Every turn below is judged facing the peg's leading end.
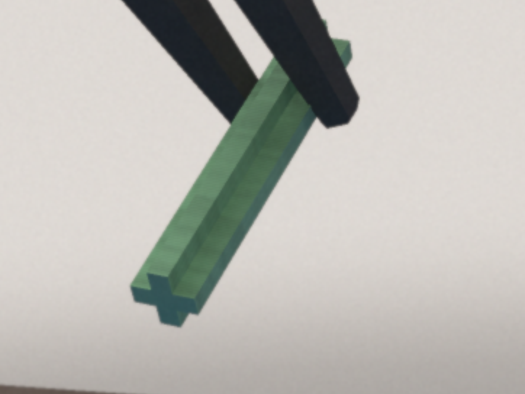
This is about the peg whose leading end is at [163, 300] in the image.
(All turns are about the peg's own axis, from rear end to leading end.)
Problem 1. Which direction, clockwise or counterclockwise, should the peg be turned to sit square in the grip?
counterclockwise
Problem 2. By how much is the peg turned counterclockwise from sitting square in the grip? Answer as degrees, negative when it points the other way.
-25
